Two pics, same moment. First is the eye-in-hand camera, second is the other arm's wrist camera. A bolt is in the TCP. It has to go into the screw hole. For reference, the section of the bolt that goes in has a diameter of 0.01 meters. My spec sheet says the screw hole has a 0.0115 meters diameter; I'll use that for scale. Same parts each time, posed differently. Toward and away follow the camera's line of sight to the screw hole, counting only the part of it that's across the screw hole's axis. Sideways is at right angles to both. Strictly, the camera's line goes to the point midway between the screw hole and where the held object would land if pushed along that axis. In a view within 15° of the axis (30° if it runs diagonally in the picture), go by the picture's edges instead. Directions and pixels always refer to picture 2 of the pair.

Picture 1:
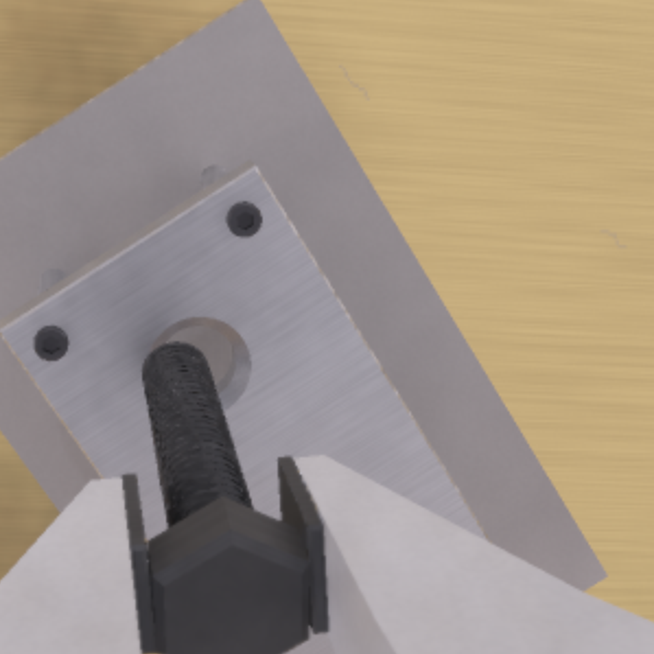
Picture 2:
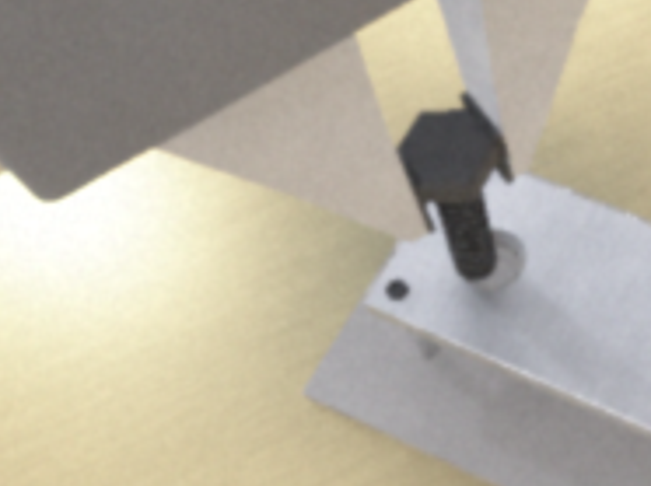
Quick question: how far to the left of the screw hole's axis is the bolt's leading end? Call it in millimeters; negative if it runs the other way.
3.6

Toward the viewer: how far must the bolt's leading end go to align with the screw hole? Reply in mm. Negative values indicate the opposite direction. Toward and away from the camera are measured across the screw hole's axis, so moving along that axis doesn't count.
-0.5

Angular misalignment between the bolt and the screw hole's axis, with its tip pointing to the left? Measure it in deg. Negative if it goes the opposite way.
2.1

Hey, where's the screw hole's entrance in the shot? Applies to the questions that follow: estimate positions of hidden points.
(492, 259)

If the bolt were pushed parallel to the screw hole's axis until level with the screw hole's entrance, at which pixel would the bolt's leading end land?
(477, 266)

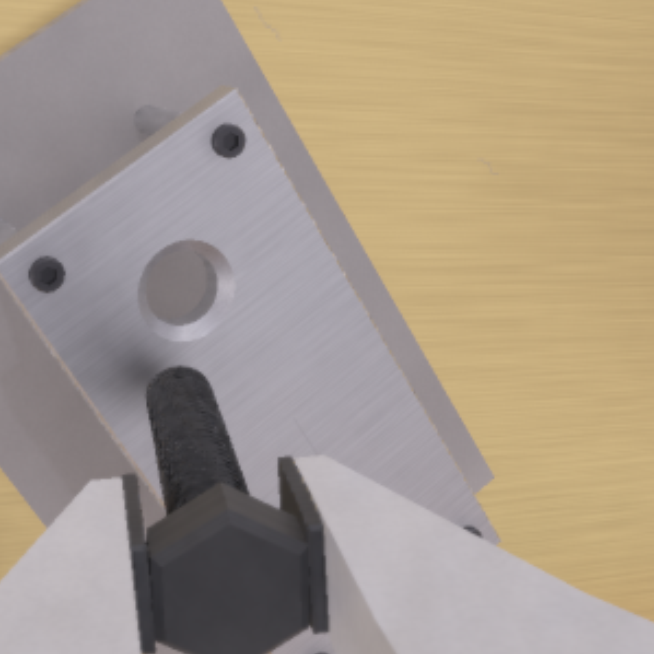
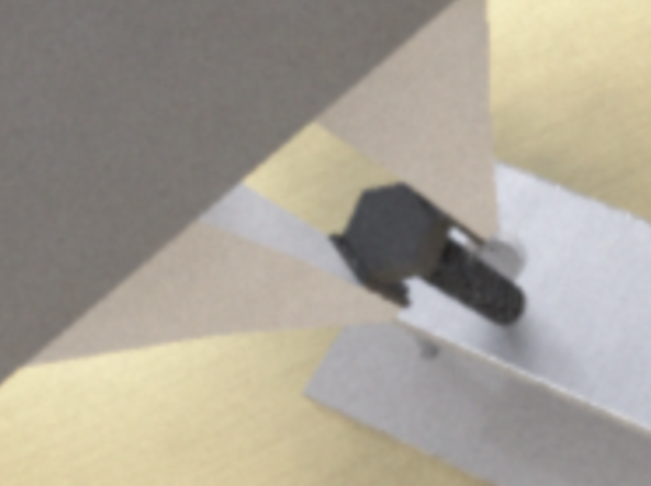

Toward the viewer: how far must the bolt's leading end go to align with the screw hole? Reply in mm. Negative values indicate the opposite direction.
-14.5

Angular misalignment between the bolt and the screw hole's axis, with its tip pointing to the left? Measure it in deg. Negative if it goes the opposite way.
-15.1

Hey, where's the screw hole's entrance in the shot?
(492, 259)

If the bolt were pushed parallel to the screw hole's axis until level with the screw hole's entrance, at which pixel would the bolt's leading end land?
(509, 315)

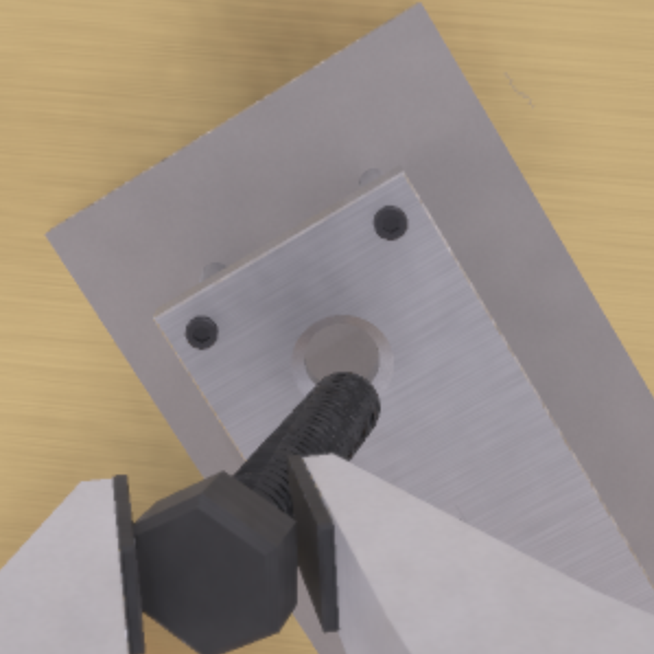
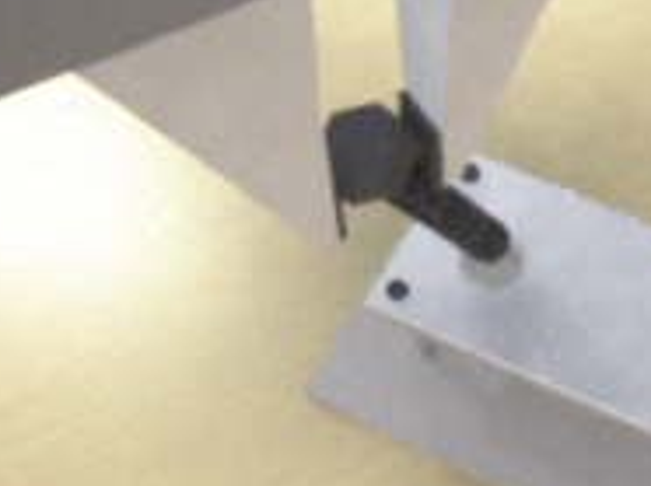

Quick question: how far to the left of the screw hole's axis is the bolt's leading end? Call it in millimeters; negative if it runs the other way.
-0.8

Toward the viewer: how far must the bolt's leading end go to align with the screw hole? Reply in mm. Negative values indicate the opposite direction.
-2.0

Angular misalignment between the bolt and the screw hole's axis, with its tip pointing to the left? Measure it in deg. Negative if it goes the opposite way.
-17.4

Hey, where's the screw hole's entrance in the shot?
(492, 259)

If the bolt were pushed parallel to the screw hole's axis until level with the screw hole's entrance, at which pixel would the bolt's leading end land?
(498, 265)
